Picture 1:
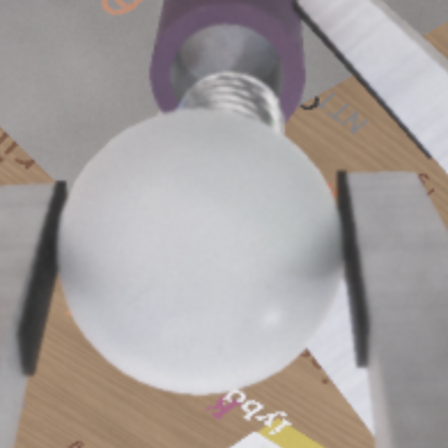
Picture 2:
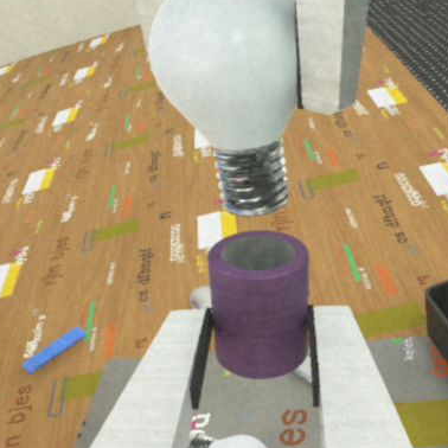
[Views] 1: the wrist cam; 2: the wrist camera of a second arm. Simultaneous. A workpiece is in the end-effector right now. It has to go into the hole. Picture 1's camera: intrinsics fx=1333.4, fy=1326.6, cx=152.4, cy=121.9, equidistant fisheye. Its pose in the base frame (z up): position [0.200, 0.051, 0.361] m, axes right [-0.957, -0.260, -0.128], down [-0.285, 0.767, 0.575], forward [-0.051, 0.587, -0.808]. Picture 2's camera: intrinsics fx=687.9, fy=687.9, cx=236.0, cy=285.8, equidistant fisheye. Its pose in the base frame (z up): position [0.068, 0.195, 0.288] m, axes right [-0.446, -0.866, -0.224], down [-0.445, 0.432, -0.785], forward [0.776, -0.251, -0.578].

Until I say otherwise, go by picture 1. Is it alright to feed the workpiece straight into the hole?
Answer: Not yet. Tilt the workpiece's back end 5° right and 3° towards the camera, pivoting on its leading end. Move the workpiece 0.8 mm left and 0.7 mm towards the camera. Then push it straight in.
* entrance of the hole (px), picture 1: [227, 77]
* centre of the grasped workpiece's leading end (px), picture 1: [231, 117]
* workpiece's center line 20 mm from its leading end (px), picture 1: [213, 195]
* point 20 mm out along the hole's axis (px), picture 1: [223, 138]
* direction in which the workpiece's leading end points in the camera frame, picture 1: [0.15, -0.46, 0.88]
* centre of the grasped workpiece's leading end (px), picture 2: [255, 203]
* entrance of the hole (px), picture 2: [257, 252]
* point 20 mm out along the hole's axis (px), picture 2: [254, 163]
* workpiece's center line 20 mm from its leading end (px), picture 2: [242, 108]
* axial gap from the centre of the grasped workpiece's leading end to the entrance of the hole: 11.9 mm
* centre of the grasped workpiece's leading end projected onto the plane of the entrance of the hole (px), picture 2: [258, 254]
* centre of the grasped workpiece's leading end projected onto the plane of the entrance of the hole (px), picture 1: [233, 82]
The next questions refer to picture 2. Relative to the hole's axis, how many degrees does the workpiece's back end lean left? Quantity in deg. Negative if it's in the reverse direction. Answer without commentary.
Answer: +5
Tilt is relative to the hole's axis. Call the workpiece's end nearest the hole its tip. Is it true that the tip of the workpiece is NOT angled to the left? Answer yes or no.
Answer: yes
